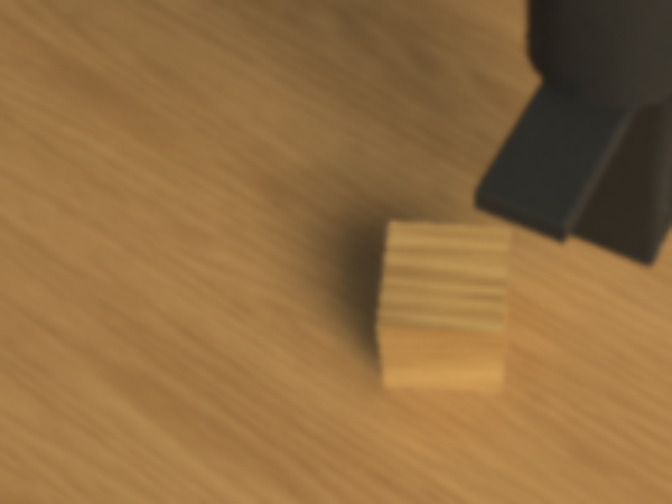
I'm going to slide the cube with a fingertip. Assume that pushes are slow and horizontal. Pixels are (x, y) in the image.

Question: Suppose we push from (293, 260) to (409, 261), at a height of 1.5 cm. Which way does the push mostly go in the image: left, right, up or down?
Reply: right

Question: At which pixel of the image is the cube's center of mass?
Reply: (446, 308)

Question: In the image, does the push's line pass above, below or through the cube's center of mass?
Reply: Above it

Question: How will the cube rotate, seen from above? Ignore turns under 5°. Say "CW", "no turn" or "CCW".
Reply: CW
